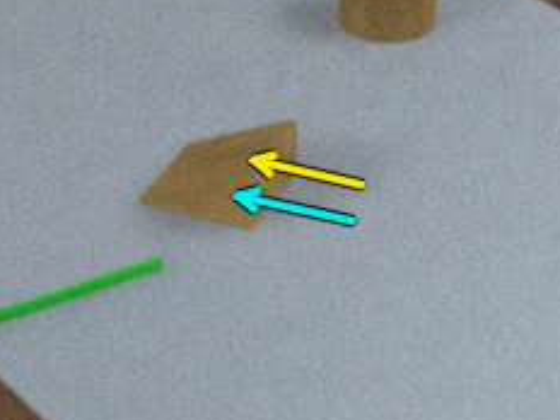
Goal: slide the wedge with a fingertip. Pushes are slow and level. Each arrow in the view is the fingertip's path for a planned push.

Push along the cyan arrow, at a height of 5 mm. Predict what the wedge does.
It slides, and turns clockwise by about 25° (seen from above).
